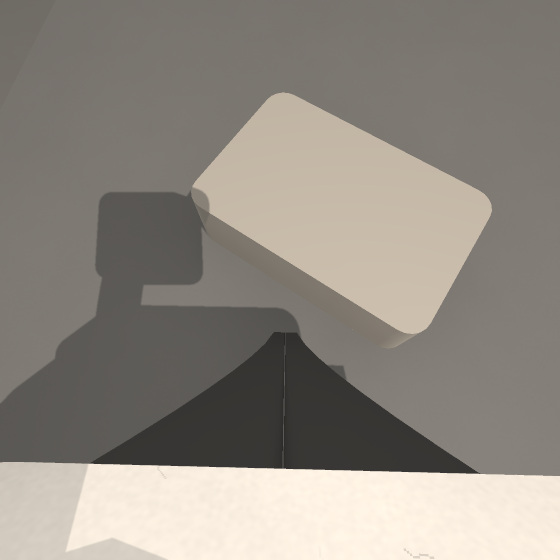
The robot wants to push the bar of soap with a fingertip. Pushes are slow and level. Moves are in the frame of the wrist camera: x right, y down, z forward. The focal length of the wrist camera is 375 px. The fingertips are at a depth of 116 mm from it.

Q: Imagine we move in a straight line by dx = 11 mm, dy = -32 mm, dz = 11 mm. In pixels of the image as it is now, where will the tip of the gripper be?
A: (318, 238)

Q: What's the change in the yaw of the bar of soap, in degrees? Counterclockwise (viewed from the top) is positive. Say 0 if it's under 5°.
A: 0
